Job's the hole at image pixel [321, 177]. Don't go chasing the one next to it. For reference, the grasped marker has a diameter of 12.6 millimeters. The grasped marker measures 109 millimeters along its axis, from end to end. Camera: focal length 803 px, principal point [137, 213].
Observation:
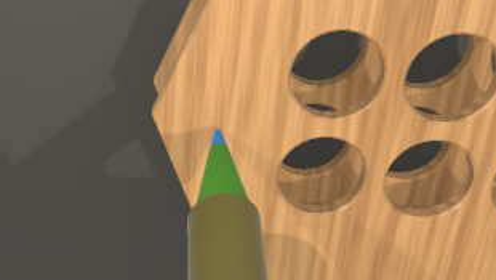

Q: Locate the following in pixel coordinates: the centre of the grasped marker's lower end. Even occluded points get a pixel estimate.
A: [217, 131]

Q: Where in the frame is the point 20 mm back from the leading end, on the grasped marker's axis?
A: [222, 196]

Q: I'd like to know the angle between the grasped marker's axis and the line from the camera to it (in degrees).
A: 36

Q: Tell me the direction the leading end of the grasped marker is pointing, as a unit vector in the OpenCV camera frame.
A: [0.04, -0.66, 0.75]

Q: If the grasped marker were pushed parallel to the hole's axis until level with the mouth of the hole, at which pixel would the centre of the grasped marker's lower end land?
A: [217, 127]

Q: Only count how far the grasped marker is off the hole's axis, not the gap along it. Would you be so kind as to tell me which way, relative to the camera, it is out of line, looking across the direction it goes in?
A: Toward the camera

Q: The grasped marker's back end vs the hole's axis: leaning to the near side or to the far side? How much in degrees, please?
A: 10° to the far side

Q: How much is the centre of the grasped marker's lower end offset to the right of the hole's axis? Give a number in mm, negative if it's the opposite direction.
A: -18

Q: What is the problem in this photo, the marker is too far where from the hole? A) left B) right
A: A

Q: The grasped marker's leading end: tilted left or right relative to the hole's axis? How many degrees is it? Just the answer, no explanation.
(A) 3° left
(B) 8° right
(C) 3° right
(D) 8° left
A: C

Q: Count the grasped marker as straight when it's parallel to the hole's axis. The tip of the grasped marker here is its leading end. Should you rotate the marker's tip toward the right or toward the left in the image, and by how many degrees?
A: Toward the left, 3°

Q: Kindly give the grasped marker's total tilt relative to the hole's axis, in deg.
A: 10
